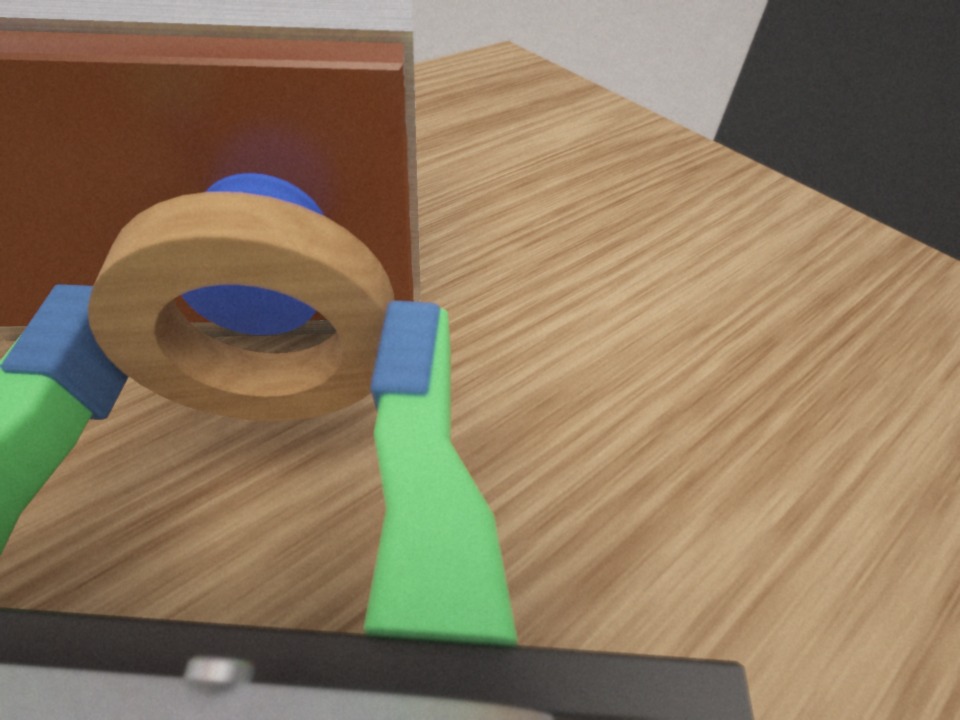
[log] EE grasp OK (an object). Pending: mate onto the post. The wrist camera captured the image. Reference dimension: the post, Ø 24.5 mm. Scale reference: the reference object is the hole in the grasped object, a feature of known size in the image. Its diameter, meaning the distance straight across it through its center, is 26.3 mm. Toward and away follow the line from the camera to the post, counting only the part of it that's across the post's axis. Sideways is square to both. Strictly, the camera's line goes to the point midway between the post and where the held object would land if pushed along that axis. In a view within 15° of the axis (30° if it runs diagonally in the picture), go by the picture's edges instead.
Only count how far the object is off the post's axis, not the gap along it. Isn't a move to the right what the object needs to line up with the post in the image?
No
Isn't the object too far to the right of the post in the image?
Yes
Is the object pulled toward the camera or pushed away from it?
pulled
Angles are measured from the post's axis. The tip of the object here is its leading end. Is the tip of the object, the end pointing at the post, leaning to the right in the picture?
No
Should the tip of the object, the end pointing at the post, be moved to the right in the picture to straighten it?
Yes
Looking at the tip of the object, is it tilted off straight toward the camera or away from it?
Toward
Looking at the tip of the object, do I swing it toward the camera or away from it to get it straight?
Away
